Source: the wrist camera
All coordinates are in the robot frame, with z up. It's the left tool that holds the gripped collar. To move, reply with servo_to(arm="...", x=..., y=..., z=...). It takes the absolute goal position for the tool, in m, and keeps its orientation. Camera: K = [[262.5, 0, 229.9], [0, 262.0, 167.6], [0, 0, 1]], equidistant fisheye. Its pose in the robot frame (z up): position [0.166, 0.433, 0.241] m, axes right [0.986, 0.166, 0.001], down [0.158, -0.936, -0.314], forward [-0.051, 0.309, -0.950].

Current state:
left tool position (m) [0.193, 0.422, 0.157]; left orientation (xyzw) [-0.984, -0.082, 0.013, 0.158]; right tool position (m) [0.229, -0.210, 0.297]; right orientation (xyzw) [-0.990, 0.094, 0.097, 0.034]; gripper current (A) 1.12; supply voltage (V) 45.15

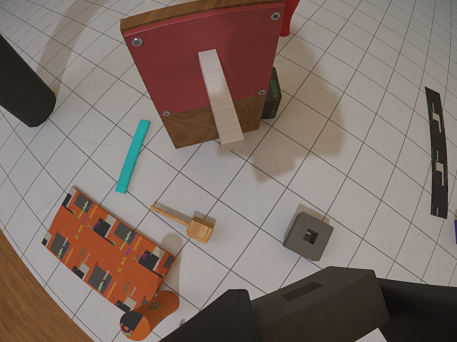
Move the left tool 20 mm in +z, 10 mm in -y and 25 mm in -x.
servo_to(arm="left", x=0.168, y=0.412, z=0.177)
